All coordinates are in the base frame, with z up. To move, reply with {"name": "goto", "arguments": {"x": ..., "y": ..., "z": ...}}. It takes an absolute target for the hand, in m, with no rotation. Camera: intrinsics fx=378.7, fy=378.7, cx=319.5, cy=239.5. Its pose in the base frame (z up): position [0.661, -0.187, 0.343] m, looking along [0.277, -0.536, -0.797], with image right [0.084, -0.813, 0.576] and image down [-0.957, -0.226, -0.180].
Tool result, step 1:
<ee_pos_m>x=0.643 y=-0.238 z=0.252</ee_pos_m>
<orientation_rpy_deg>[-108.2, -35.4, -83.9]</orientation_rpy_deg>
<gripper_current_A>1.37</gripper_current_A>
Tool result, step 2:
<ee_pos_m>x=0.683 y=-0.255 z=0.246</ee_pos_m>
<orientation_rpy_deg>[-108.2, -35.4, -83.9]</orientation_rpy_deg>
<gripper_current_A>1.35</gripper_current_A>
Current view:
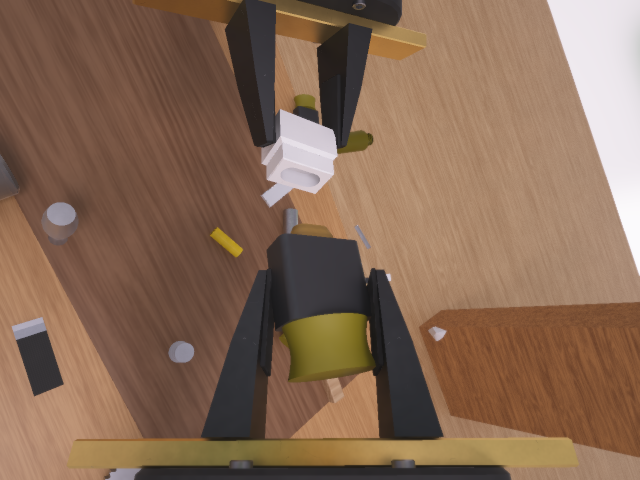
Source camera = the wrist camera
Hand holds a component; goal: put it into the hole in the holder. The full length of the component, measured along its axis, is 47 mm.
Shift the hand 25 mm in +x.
{"name": "goto", "arguments": {"x": 0.708, "y": -0.255, "z": 0.246}}

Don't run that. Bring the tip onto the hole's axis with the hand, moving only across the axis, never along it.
{"name": "goto", "arguments": {"x": 0.681, "y": -0.258, "z": 0.238}}

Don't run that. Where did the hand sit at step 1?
x=0.643 y=-0.238 z=0.252
